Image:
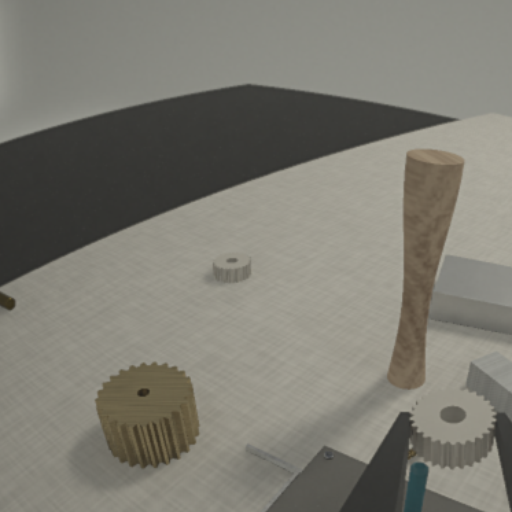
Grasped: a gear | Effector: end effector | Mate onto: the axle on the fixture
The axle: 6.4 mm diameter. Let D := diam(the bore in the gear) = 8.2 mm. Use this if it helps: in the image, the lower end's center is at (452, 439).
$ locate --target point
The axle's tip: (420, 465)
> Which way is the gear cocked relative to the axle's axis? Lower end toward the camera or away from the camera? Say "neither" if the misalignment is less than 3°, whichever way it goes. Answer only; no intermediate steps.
neither
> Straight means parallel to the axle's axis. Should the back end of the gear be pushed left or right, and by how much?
Right, 7.3°
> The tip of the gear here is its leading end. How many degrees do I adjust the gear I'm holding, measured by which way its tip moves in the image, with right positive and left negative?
-7.3°
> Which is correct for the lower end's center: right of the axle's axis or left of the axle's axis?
Right
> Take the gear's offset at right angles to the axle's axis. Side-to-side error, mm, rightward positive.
8.6 mm
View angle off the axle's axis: 44.2°
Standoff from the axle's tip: 13.6 mm
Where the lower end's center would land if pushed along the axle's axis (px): (446, 468)
